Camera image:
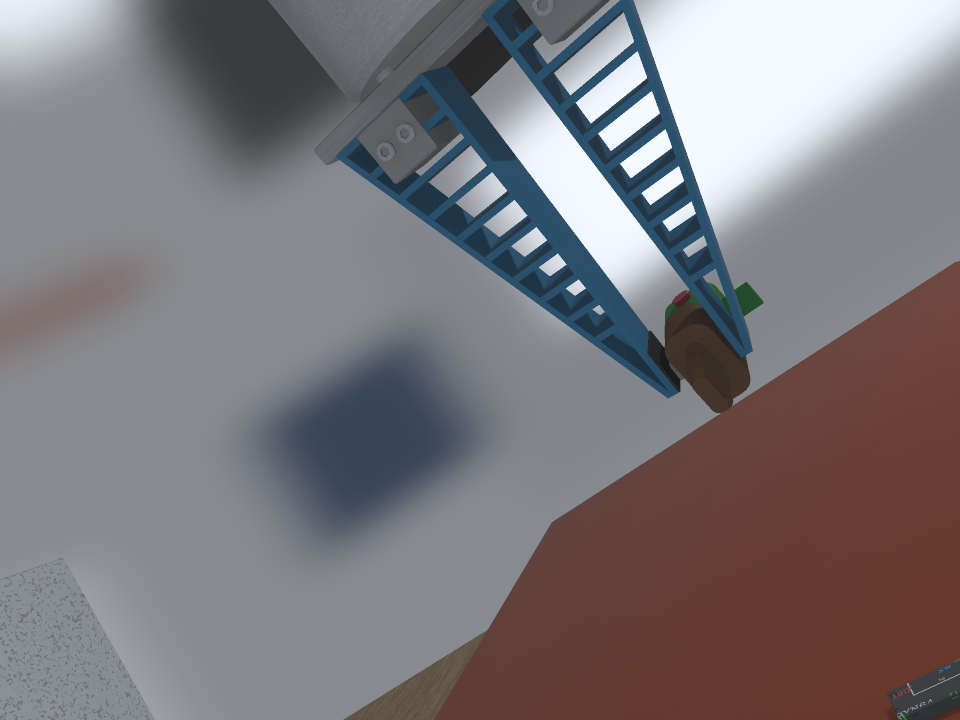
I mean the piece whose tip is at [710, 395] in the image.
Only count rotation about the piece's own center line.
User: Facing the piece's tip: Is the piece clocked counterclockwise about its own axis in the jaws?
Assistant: Yes

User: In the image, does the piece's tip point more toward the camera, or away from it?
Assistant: Toward

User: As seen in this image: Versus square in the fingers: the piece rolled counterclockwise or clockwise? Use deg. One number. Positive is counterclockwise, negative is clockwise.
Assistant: +4

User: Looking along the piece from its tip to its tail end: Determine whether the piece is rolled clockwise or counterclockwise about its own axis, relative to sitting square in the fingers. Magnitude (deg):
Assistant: Counterclockwise, 4°

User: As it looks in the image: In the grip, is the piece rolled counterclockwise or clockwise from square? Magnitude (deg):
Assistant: Counterclockwise, 4°
